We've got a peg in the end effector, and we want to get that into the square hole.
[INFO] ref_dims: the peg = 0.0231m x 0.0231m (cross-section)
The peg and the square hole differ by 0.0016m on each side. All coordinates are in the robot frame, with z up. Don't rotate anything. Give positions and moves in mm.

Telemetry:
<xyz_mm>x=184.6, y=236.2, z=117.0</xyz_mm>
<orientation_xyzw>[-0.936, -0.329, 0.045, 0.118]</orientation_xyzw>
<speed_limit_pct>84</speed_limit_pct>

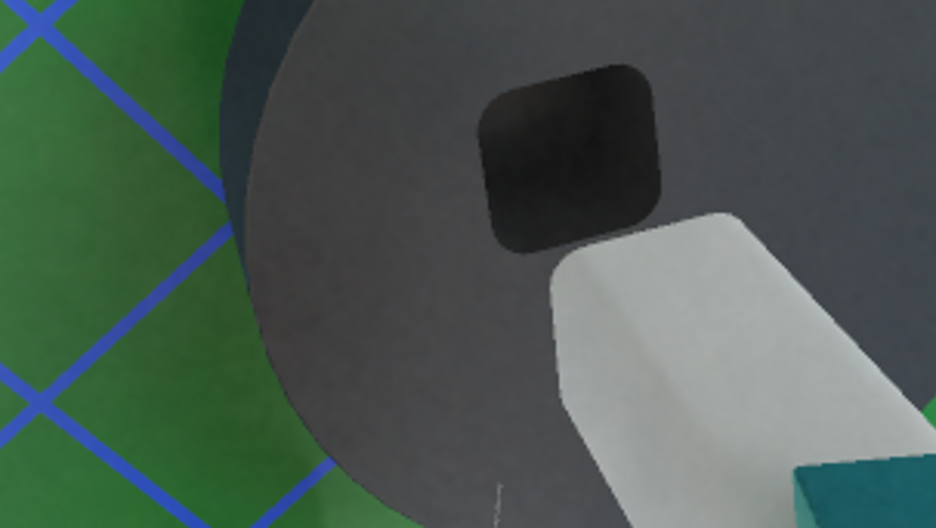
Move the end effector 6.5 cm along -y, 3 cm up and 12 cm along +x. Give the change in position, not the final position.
x=120.0, y=-65.0, z=30.0
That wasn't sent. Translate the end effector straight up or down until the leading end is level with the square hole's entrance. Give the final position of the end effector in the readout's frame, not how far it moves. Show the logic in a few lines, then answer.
Now at x=184.6, y=236.2, z=117.0
Move by x=0.0, y=0.0, z=-41.3
x: 184.6 + 0.0 = 184.6
y: 236.2 + 0.0 = 236.2
z: 117.0 - 41.3 = 75.7
So: x=184.6, y=236.2, z=75.7
